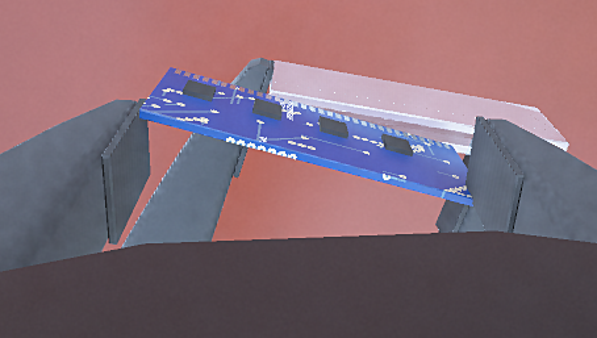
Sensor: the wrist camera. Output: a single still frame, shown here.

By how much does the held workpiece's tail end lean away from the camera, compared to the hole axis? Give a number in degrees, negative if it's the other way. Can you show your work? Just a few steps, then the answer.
Leading end at [315, 110]
30 mm back along its center line: [319, 154]
If it were straight, that would be at [317, 163]
The difference has a component of 8.3 px nearer to the camera
At about 4.97 px/mm, that's 8.3 / 4.97 = 1.7 mm
Its tail end leans asin(1.7 / 30) = 3° that way, so its leading end points further from the camera
Answer: -3

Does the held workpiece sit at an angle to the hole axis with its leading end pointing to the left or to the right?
left

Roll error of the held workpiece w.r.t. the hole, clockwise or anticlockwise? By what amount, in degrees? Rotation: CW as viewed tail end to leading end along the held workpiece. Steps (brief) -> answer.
Across its leading end, its midline runs from [175, 71] to [446, 147]
Matched to the hole, that would run from [173, 86] to [450, 134]
So it's rolled about 6° clockwise
Answer: clockwise, 6 degrees

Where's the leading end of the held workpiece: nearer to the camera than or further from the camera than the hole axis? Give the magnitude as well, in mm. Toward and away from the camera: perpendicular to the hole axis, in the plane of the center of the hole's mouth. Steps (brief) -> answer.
Leading end at [315, 110], hole at [420, 132]
Gap along the axis ≈ 1.4 mm
Pushed straight in, it lands at [314, 108]
Its miss has a component of 48.4 px nearer to the camera
Scale that way ≈ 4.11 px/mm
Offset = 48.4 / 4.11 = 11.8 mm
Answer: nearer, 11.8 mm

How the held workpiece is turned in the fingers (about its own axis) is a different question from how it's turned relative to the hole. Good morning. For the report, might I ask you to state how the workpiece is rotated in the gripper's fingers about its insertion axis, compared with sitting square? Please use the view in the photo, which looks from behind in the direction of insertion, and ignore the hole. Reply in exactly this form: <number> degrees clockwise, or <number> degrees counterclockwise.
13 degrees clockwise

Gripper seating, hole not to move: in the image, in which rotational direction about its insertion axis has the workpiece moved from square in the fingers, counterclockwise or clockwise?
Clockwise

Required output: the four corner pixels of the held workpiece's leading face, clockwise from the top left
[176, 68], [447, 143], [444, 150], [174, 75]

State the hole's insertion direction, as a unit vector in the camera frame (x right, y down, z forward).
[-0.04, -0.46, 0.89]

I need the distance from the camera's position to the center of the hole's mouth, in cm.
16.6 cm

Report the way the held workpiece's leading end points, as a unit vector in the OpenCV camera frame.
[-0.05, -0.40, 0.91]

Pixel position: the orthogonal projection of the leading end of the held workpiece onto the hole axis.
[420, 134]
